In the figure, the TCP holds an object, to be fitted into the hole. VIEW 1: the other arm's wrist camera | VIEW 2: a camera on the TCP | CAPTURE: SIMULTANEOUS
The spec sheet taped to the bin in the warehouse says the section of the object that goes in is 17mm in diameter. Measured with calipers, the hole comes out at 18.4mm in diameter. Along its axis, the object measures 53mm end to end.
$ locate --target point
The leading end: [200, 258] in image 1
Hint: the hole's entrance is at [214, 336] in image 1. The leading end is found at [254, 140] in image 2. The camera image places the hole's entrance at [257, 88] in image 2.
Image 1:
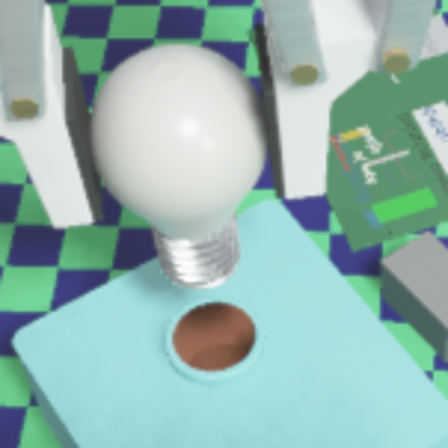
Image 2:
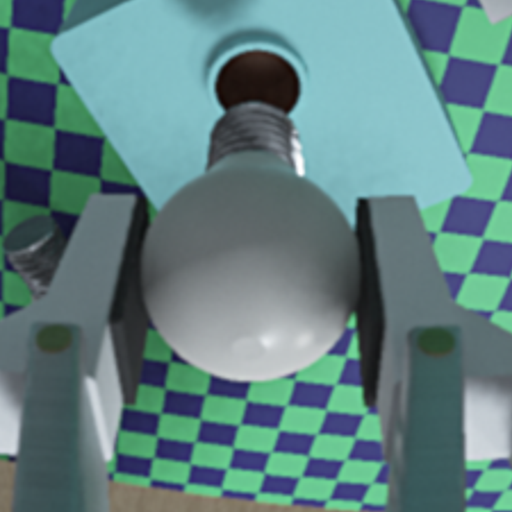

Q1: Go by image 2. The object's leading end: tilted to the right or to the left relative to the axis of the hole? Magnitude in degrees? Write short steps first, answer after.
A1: Leading end at [254, 140]
50 mm back along its center line: [249, 334]
If it were straight, that would be at [245, 335]
The difference has a component of 3.7 px to the right
At about 7.43 px/mm, that's 3.7 / 7.43 = 0.5 mm
Its back end leans asin(0.5 / 50) = 1° that way, so its leading end points to the left
Answer: left, 1°
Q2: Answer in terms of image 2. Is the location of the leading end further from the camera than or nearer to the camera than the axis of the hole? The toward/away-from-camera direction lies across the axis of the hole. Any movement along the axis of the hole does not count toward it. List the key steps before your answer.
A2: Image 2: leading end at [254, 140], hole at [257, 88]
Image 1: leading end at [200, 258], hole at [214, 336]
Let g be the gap along the axis, d the offset away from image 2's camera, and s the offset to the right in image 2
s ≈ -0.1 mm
In image 2 it looks 9.6 mm out along the axis: 0.48 g + 0.88 d = 9.6
In image 1 it looks 16.0 mm out along the axis: 0.57 g - 0.82 d - 0.1 s = 16.0
Solving: g = 24.5 mm, d = -2.5 mm
Answer: nearer
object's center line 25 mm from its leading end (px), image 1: [186, 178]
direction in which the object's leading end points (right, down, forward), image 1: [0.02, 0.57, 0.82]
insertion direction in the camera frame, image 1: [0.03, 0.56, 0.83]
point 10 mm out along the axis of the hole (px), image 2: [256, 112]
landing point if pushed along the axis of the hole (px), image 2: [257, 77]
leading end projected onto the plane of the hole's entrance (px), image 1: [213, 326]
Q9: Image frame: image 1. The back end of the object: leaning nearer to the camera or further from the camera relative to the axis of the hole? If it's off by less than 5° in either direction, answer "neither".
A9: neither
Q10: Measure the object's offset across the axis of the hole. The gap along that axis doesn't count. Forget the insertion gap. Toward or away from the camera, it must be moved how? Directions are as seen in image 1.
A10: Toward the camera
